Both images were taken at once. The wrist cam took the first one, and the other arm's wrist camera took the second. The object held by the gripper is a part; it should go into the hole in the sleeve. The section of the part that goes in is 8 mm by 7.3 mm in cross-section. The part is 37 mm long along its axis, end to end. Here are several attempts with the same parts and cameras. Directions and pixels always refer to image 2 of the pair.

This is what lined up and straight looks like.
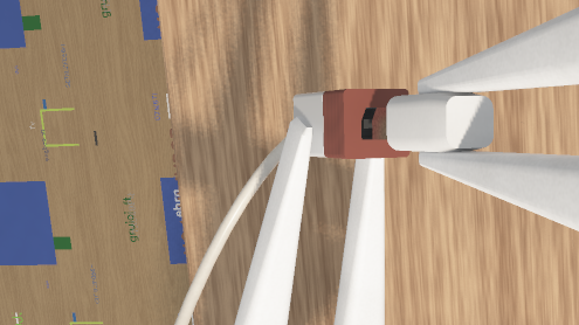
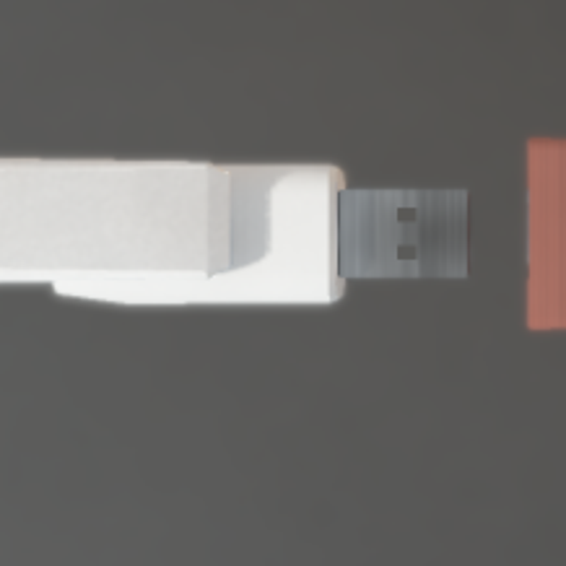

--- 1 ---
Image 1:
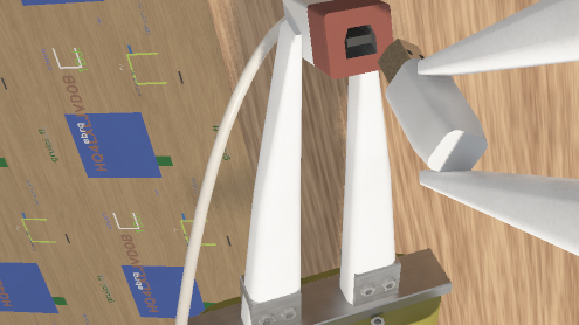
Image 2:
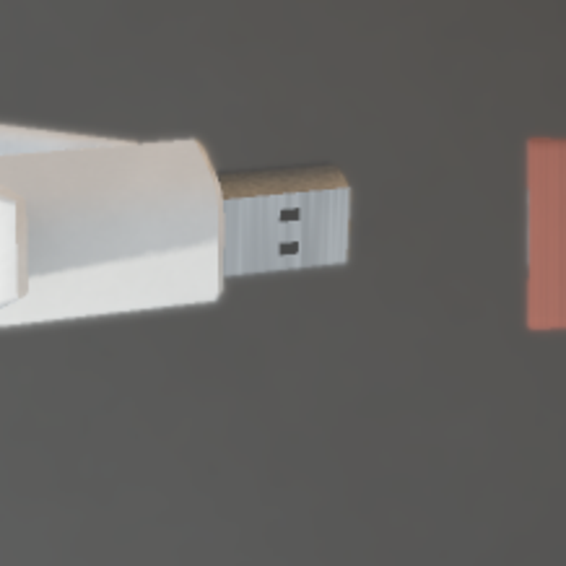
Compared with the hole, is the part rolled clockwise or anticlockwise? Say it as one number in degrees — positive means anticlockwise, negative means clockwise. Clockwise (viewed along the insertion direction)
-31

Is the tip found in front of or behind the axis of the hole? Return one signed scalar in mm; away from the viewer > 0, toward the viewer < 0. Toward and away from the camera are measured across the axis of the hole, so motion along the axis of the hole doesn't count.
0.2

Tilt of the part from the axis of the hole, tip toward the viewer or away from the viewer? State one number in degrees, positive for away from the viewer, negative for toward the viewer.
19
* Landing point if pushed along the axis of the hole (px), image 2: (528, 206)

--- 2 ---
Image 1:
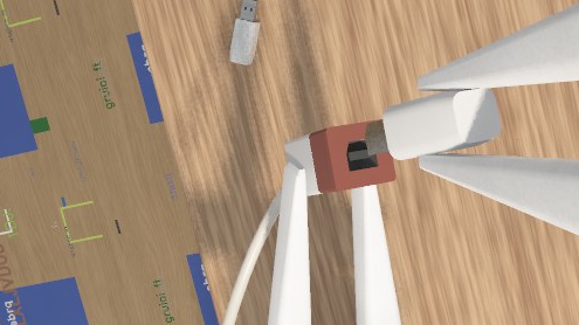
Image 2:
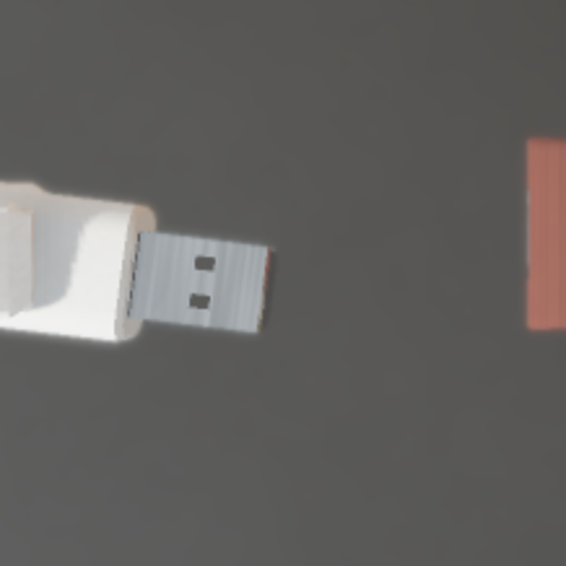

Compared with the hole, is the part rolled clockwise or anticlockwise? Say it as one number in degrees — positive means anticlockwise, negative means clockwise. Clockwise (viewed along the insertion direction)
1

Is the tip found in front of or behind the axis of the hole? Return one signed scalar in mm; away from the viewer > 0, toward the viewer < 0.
2.6

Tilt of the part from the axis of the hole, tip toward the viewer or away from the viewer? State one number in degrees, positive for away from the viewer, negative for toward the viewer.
1
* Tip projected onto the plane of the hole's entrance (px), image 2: (528, 289)

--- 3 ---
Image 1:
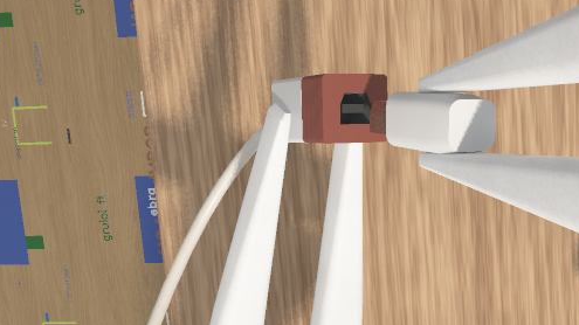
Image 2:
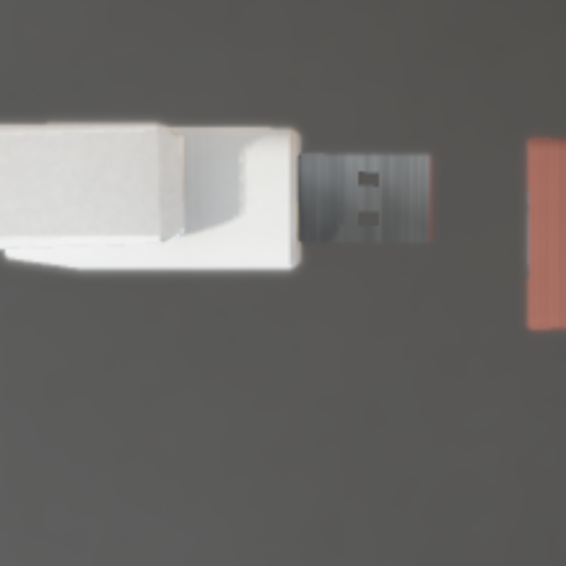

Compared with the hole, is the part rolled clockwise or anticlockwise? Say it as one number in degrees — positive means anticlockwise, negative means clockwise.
0

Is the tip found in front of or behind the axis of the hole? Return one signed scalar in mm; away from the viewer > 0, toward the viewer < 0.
-2.0

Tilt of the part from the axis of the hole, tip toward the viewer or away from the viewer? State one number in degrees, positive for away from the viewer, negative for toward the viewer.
4
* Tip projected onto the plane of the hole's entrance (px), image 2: (528, 199)
